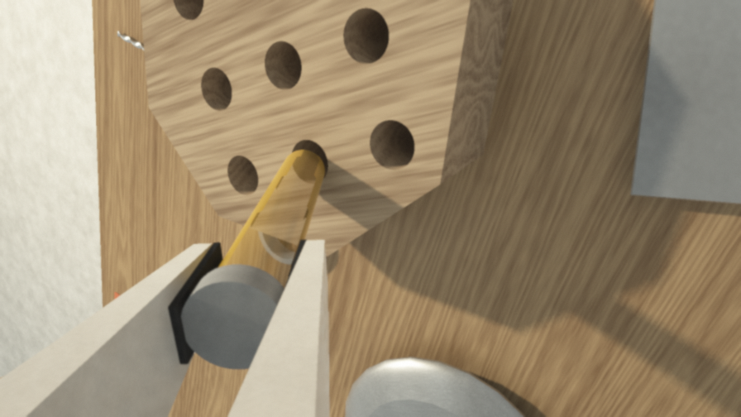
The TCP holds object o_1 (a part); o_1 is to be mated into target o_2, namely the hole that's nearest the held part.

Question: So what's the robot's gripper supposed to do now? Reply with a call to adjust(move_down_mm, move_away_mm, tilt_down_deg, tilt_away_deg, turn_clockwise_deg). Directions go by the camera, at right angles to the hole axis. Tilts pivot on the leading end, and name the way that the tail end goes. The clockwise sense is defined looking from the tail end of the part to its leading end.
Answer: adjust(-2.1, -0.8, -12, 27, 0)
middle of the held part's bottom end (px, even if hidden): (304, 169)
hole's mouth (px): (309, 162)
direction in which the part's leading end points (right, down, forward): [0.00, -0.36, 0.93]
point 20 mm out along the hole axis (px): (276, 173)
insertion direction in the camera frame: [0.48, -0.29, 0.82]
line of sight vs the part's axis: 18.1 degrees
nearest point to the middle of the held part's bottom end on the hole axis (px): (303, 164)
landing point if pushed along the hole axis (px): (309, 167)
